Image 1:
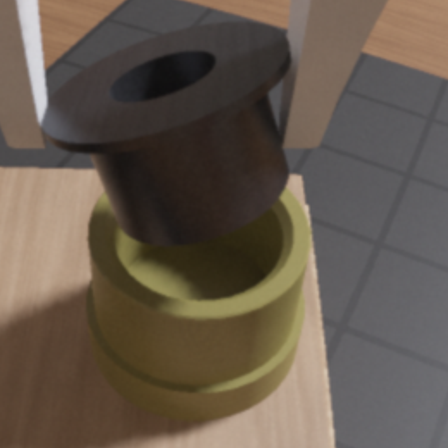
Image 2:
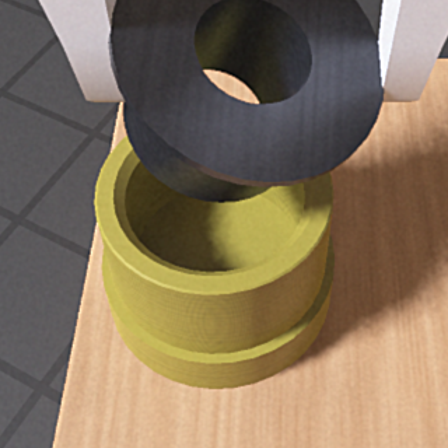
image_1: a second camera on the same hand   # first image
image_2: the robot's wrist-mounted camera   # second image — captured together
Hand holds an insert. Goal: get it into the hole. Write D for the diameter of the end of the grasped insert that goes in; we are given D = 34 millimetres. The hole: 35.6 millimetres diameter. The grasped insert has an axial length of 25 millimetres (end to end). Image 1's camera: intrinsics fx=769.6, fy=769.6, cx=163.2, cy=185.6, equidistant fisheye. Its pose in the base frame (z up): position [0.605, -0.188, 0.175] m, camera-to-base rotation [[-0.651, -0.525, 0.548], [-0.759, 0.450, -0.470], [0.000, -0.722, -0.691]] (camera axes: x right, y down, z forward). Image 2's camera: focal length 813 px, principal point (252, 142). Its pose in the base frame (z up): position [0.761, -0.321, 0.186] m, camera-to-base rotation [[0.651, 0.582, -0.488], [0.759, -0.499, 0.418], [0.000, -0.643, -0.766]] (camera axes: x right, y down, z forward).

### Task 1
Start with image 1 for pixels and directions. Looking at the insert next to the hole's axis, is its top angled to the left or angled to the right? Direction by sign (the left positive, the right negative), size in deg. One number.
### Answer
19
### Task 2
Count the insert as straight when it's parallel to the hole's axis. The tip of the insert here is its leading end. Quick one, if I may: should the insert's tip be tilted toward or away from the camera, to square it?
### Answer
Away
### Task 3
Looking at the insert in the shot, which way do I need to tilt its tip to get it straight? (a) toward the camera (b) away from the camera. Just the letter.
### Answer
b
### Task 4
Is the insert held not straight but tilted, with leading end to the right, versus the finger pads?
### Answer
Yes
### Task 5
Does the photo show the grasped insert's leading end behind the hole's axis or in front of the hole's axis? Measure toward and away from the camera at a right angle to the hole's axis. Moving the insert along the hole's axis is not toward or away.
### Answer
In front
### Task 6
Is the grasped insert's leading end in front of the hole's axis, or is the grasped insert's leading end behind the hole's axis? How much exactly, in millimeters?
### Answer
In front, 5 mm
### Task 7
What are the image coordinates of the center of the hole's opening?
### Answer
(199, 227)
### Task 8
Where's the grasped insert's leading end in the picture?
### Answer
(201, 190)
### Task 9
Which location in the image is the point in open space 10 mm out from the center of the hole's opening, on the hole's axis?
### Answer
(201, 193)
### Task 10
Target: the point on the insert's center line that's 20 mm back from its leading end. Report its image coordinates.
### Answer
(170, 97)
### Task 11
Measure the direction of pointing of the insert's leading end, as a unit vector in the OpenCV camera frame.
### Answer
[0.30, 0.83, 0.47]
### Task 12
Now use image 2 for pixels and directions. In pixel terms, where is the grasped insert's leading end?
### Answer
(213, 116)
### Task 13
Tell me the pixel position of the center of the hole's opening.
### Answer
(214, 188)
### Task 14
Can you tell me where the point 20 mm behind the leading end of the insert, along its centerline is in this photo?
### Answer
(245, 63)
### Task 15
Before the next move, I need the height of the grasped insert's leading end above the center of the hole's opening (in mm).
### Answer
15 mm
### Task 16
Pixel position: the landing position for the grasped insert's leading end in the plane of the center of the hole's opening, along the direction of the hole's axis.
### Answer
(216, 168)
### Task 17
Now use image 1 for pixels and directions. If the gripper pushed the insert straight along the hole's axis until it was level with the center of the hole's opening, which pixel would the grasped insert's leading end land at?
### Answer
(199, 245)
